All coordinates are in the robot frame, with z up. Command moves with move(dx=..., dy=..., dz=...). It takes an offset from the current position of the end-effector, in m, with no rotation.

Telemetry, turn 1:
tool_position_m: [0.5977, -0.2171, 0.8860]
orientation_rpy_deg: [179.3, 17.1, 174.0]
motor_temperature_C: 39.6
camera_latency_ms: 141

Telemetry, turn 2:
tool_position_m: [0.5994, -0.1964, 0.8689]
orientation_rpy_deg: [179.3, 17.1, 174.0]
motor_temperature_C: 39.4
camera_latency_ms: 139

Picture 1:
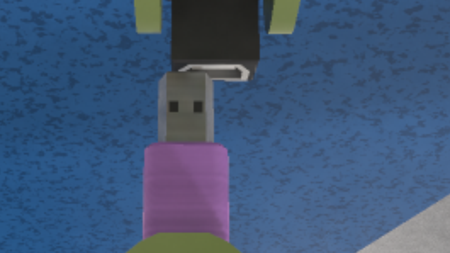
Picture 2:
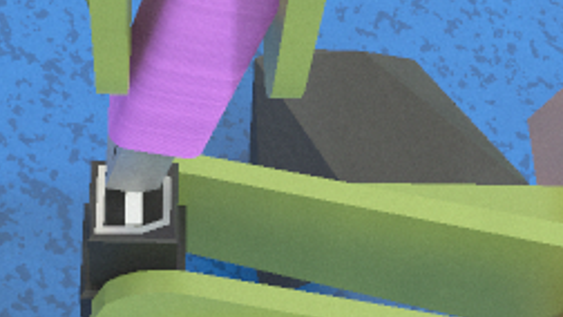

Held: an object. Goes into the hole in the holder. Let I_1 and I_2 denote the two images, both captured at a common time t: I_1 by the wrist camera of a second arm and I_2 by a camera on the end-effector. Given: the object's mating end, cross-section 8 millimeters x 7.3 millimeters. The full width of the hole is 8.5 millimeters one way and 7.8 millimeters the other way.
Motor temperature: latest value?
39.4 C
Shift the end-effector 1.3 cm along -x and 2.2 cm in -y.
move(dx=-0.0130, dy=-0.0220, dz=0.0000)
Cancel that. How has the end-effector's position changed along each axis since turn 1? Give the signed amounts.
[0.0017, 0.0207, -0.0171]
